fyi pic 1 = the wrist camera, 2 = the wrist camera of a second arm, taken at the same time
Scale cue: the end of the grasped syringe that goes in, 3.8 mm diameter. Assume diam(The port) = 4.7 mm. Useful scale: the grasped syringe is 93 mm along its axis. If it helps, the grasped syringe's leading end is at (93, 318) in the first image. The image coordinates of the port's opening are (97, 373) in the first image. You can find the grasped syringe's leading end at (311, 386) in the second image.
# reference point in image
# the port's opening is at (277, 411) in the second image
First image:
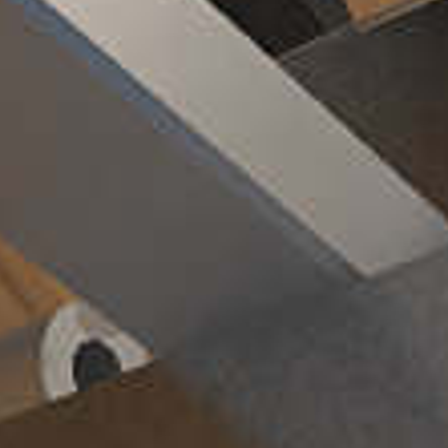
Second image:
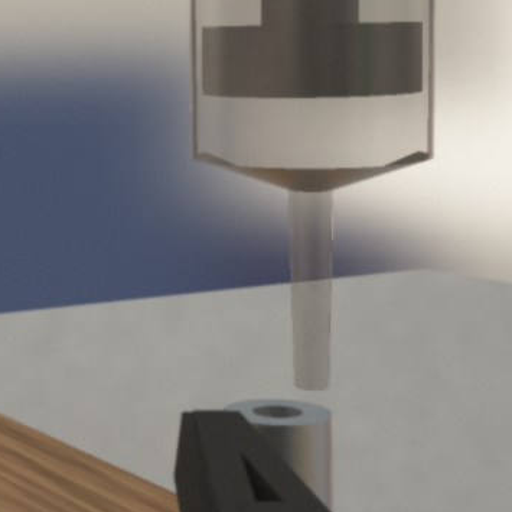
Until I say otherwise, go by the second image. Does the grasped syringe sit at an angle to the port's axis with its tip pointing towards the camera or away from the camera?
Away
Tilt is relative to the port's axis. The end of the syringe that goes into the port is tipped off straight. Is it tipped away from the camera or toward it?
away
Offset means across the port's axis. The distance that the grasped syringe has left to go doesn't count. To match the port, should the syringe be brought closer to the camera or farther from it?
Farther
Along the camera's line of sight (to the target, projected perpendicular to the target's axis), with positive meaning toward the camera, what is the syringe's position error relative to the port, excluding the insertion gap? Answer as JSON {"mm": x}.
{"mm": 2.8}
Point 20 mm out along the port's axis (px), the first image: (336, 287)
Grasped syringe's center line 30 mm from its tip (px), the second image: (309, 52)
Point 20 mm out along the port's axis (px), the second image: (275, 196)
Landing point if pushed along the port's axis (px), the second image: (312, 420)
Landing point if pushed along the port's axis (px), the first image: (57, 331)
